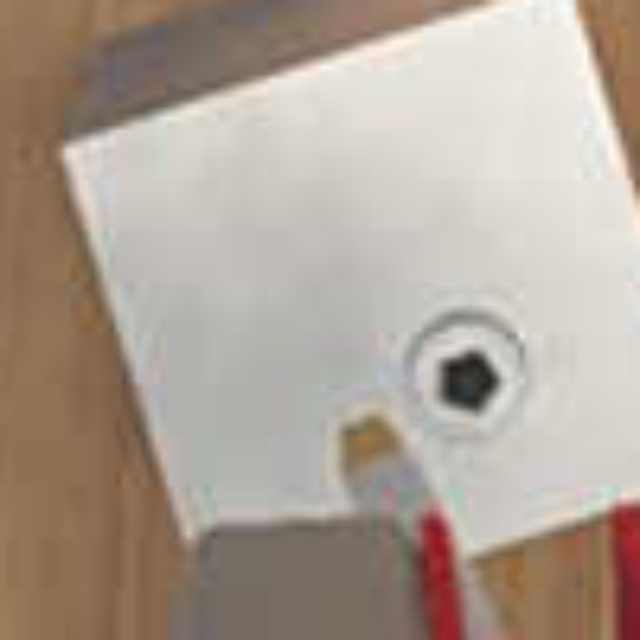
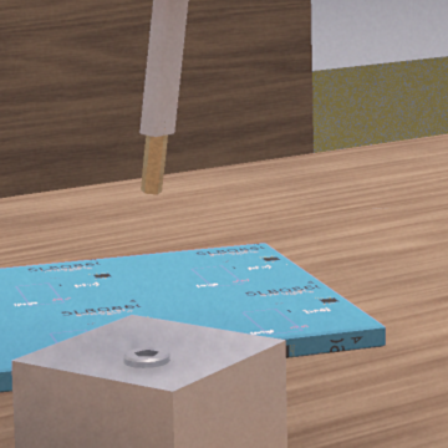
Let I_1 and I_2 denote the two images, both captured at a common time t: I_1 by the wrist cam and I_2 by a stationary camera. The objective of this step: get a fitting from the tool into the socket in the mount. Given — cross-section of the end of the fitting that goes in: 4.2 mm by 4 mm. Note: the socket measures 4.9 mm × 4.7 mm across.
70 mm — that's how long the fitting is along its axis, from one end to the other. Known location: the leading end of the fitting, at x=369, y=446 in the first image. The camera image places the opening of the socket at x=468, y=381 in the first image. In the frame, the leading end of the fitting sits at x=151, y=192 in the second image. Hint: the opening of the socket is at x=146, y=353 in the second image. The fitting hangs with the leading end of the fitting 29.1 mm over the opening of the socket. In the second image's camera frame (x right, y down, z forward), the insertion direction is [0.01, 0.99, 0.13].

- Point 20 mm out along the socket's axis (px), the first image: x=492, y=506
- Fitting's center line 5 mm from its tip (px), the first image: x=381, y=476
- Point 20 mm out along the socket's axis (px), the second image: x=143, y=250
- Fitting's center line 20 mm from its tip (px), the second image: x=161, y=92
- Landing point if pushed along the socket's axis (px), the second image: x=155, y=336
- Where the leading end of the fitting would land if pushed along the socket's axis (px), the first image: x=355, y=275
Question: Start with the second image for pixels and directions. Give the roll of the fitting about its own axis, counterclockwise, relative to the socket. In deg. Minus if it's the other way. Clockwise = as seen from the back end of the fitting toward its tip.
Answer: 1
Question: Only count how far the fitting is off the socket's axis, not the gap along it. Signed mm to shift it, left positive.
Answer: 1.7 mm
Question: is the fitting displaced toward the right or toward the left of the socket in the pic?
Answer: toward the right
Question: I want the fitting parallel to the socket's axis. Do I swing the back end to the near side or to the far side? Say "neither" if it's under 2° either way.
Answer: Far side
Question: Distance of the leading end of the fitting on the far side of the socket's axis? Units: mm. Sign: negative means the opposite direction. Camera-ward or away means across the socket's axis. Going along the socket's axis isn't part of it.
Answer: 11.0
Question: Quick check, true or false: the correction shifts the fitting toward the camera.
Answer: True
